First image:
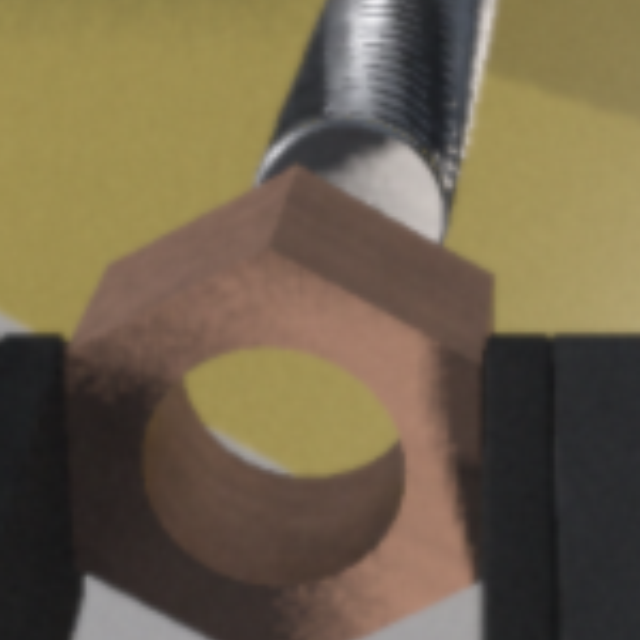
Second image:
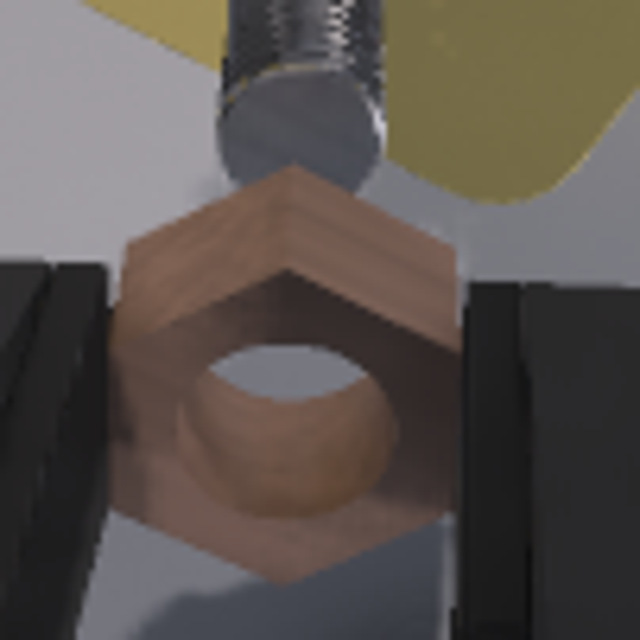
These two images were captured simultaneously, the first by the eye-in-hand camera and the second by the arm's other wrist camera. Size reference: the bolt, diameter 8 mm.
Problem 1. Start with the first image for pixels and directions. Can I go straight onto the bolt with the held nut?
Yes. It's lined up and straight, so push it straight on.
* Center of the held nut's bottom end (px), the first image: x=303, y=366
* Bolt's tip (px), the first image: x=348, y=213
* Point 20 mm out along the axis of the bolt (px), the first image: x=270, y=476
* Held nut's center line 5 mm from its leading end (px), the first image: x=282, y=440
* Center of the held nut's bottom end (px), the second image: x=291, y=317
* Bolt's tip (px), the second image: x=300, y=142
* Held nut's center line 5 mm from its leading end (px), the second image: x=286, y=401
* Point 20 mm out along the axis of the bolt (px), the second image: x=284, y=446
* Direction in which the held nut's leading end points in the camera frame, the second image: [-0.05, -0.44, 0.90]
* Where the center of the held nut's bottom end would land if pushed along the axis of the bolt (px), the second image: x=300, y=141
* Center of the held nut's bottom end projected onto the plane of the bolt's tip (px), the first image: x=348, y=214
